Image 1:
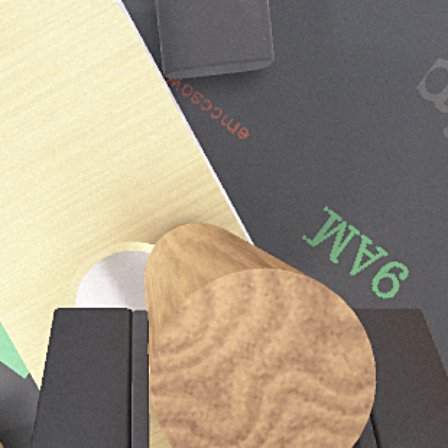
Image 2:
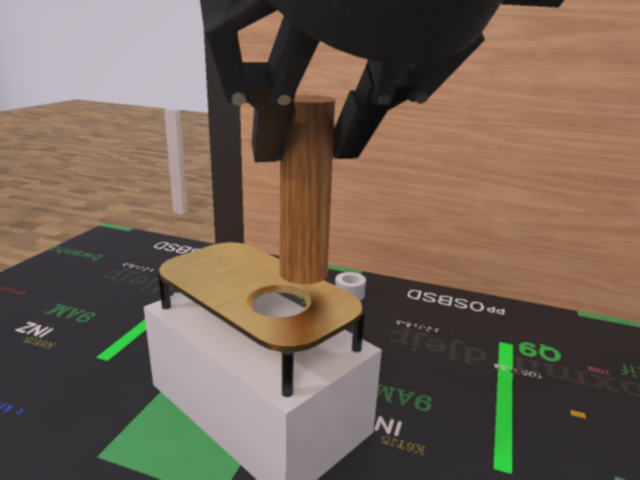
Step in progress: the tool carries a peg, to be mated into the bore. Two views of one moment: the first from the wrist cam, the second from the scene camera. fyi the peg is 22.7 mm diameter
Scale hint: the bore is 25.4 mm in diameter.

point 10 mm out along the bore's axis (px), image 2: (279, 280)
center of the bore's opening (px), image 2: (279, 300)
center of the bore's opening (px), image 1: (132, 309)
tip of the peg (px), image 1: (198, 277)
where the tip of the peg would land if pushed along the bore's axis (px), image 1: (195, 272)
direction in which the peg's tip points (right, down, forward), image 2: [-0.04, 0.91, 0.41]
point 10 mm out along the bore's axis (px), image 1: (132, 317)
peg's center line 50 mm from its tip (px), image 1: (227, 323)
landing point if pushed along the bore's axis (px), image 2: (303, 288)
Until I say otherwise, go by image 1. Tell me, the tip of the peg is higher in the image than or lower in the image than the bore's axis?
higher
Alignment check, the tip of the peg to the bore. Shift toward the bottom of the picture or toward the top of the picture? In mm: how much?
down, 8.0 mm
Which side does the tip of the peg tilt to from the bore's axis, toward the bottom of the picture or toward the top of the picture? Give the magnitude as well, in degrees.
0°
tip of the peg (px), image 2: (303, 273)
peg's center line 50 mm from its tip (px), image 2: (306, 170)
